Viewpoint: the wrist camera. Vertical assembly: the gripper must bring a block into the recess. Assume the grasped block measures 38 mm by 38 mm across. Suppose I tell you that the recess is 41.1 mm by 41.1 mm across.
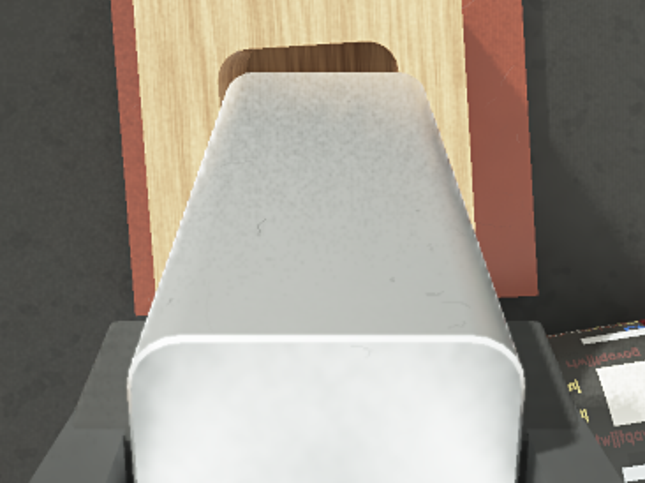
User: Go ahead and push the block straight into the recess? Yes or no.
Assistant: No. Tilt the block's rear end 3° to the left and 13° toward the top of the picture, pivoting on its tip. Turn it 4° anticlockwise, as seen from its rear end. Shift the block 4.6 mm to the left and 1.8 mm toward the top of the picture. Then slide it straight in.
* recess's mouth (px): (311, 135)
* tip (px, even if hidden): (326, 165)
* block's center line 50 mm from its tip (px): (326, 305)
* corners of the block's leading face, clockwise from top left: (226, 73), (425, 73), (419, 252), (232, 252)
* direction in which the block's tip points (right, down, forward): [0.00, -0.27, 0.96]
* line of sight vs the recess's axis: 9°
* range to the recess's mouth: 20.2 cm
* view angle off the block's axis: 23°
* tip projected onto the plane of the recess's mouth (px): (332, 143)
